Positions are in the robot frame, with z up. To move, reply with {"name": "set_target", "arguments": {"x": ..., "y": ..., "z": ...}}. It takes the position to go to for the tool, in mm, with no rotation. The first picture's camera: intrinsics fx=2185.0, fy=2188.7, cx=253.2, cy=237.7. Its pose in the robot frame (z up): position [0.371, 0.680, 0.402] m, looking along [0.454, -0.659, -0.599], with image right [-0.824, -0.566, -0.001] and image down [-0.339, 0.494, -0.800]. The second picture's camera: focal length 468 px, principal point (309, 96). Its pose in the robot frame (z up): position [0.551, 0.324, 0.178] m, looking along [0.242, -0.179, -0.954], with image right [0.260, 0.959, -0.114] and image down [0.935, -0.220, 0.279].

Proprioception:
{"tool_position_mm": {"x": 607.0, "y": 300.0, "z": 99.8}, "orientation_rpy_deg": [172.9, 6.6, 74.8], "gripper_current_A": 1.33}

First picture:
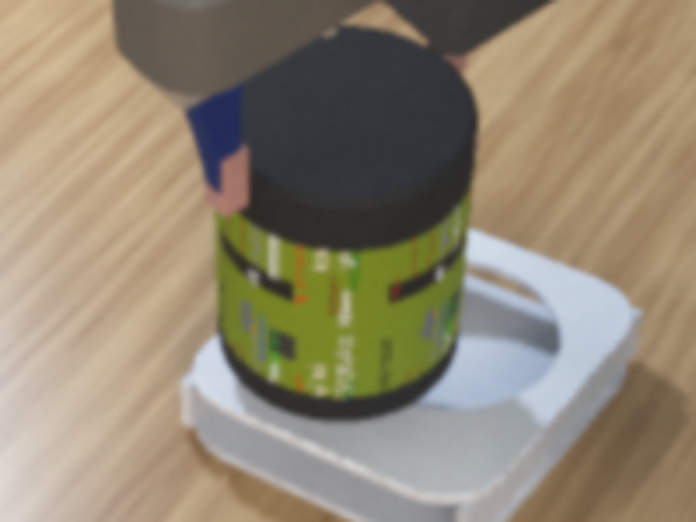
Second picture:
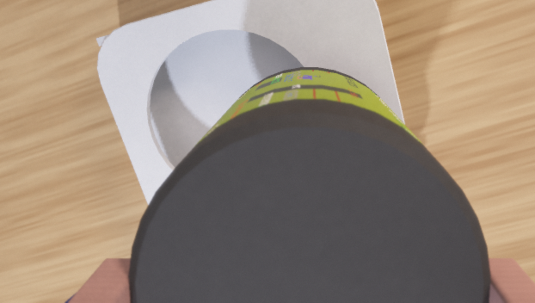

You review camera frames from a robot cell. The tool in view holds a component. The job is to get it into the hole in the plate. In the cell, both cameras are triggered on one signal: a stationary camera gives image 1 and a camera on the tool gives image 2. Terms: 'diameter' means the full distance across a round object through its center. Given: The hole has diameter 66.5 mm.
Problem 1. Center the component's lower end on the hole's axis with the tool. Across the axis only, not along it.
{"name": "set_target", "arguments": {"x": 589.1, "y": 275.0, "z": 99.8}}
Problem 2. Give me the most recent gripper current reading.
1.33 A
